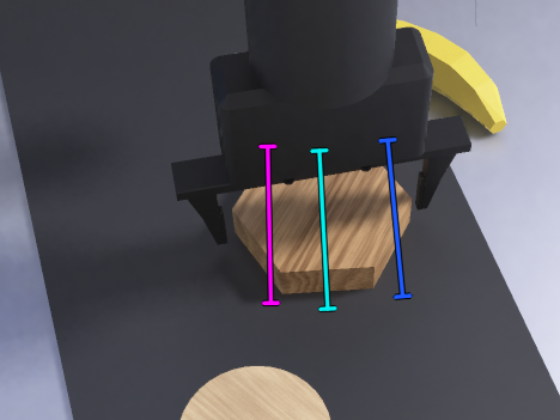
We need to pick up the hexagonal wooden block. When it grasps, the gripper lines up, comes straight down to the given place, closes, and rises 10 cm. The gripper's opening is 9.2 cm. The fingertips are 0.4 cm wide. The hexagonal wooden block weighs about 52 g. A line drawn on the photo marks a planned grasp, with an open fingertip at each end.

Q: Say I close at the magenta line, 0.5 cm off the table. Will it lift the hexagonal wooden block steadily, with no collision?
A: No
